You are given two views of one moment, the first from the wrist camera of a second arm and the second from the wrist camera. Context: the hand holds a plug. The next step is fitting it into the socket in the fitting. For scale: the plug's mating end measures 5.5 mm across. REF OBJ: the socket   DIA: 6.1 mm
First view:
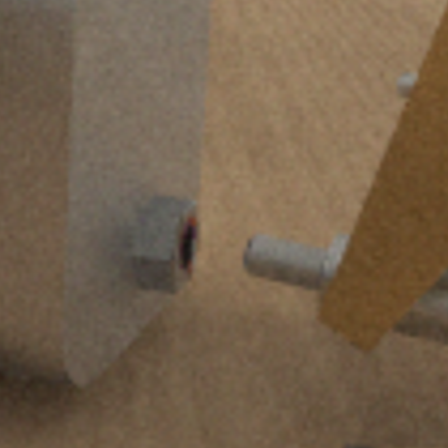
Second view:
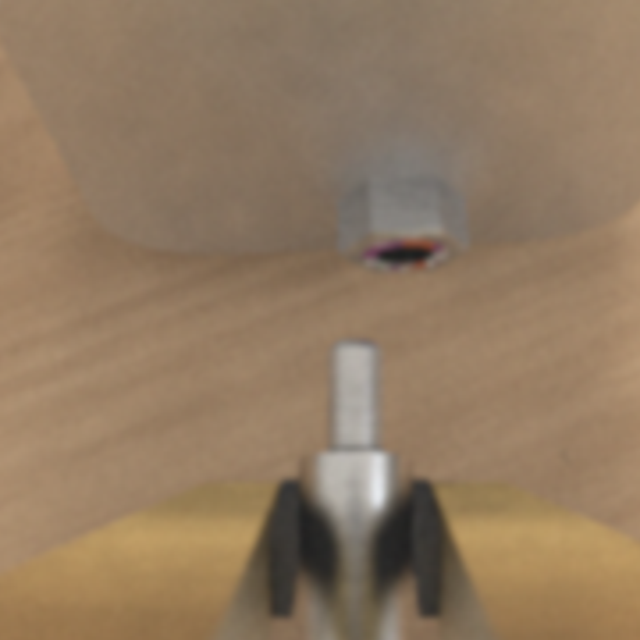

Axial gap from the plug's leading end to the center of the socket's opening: 9.6 mm
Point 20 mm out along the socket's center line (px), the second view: (416, 452)
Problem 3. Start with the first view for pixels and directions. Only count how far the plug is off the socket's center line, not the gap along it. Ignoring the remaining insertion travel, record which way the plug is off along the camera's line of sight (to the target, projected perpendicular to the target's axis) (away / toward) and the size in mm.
Toward, 5.8 mm
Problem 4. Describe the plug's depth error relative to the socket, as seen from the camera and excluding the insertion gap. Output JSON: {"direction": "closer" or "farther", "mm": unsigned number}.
{"direction": "closer", "mm": 5.8}
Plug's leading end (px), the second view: (355, 343)
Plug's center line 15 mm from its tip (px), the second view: (355, 500)
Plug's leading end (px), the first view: (248, 252)
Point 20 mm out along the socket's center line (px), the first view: (335, 269)
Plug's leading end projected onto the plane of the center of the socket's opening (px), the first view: (177, 241)
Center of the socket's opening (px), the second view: (404, 255)
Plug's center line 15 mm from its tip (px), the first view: (361, 280)
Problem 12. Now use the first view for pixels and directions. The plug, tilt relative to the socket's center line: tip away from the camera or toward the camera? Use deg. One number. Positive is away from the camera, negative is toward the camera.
1
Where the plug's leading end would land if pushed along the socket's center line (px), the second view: (351, 249)
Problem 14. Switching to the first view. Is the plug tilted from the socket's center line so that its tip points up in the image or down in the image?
Up
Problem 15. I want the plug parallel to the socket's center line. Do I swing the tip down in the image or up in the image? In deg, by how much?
Down, 5°
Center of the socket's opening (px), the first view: (187, 247)
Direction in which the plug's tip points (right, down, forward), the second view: [0.00, -0.98, 0.22]
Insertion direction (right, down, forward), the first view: [-0.93, -0.14, 0.34]
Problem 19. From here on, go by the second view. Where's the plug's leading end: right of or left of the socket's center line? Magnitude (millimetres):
Left, 5.3 mm
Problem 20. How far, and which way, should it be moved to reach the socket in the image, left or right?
5.3 mm right
